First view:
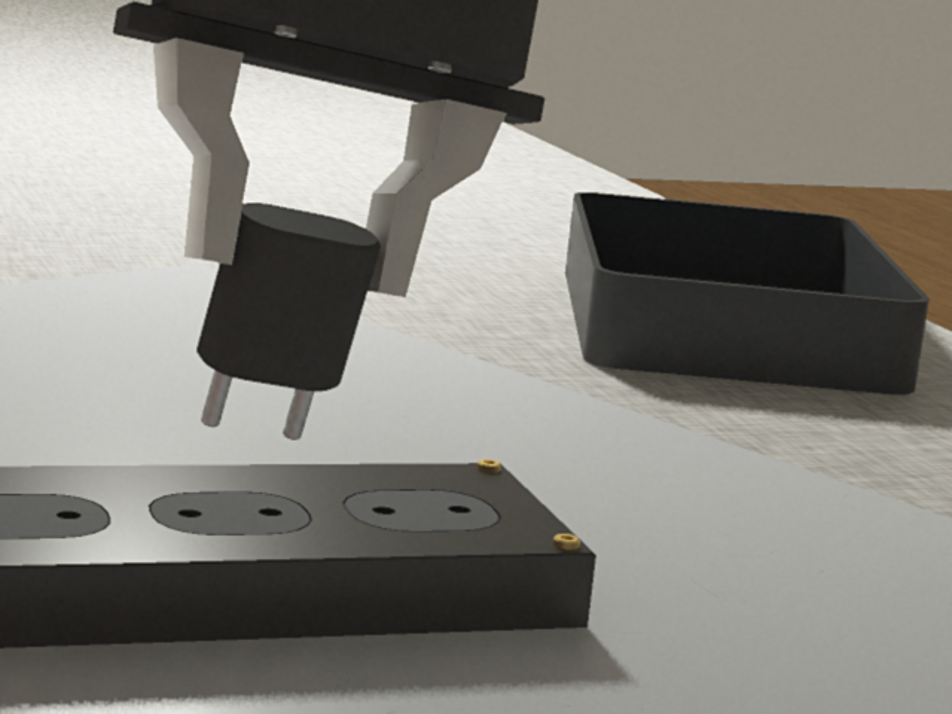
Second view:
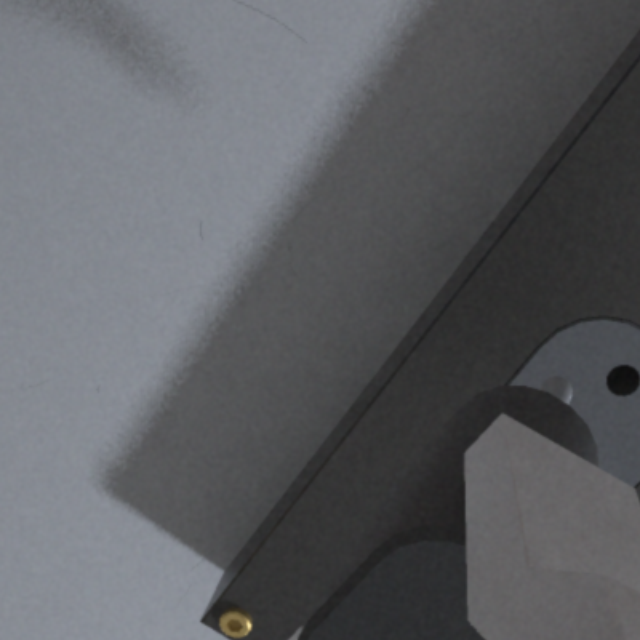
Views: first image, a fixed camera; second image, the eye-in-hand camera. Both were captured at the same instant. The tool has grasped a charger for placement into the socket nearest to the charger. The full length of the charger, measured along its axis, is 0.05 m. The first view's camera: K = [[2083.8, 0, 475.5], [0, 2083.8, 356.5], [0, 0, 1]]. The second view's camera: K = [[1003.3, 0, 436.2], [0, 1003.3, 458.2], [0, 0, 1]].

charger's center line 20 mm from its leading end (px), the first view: (273, 349)
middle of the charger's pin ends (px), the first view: (250, 430)
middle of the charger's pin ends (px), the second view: (515, 432)
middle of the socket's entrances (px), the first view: (230, 512)
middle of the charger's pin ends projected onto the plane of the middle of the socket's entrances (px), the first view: (243, 535)
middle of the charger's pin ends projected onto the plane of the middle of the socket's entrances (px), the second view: (517, 369)
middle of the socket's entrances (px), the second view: (586, 421)
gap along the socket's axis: 24.7 mm
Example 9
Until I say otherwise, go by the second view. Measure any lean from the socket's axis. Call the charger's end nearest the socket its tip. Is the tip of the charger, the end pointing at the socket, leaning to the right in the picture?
Yes
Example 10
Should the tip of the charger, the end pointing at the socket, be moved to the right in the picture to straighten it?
No
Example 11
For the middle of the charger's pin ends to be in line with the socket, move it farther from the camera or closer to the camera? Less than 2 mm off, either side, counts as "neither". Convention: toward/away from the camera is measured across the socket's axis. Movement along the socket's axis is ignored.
farther
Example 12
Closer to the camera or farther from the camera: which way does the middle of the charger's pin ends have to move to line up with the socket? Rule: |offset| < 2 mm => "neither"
farther
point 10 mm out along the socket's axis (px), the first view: (233, 471)
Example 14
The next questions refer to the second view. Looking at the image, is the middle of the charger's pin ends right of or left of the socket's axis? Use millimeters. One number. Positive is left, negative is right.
+11.0
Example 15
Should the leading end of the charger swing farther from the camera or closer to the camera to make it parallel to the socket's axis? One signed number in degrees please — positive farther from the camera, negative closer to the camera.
+2
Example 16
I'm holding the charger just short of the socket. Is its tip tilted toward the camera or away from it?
Toward the camera.
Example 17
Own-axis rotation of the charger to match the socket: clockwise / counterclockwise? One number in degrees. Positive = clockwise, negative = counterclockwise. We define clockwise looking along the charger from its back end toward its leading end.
-1
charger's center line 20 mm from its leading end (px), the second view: (482, 502)
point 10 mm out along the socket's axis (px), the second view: (589, 447)
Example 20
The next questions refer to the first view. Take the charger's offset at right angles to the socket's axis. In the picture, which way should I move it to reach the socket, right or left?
left
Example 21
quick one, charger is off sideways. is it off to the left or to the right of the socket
to the right
